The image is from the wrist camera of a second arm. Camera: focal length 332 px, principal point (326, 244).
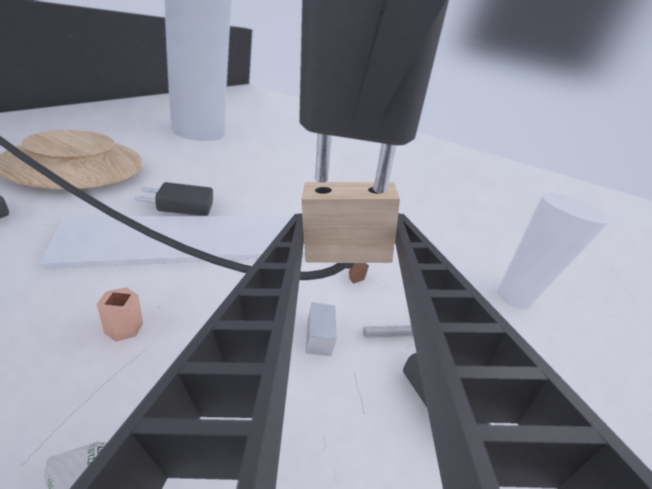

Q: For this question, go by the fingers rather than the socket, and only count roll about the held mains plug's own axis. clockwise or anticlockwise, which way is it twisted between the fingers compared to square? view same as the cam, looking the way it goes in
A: clockwise

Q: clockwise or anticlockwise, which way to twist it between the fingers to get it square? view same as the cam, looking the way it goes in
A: anticlockwise

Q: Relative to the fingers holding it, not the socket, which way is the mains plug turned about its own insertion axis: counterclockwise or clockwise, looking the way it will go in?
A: Clockwise

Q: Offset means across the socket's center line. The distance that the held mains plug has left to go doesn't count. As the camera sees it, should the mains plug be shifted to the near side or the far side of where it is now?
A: the far side

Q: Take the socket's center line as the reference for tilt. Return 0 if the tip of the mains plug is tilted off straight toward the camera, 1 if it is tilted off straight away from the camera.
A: 1

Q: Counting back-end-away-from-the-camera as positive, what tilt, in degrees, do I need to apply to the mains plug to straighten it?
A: 4 degrees

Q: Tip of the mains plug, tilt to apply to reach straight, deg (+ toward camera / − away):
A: 4°

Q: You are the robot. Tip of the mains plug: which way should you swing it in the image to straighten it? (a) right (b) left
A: a

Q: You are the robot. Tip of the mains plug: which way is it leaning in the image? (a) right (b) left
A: b

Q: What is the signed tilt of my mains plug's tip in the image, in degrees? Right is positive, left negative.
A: -5°

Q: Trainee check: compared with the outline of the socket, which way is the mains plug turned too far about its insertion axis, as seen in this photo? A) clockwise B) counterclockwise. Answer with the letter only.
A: A
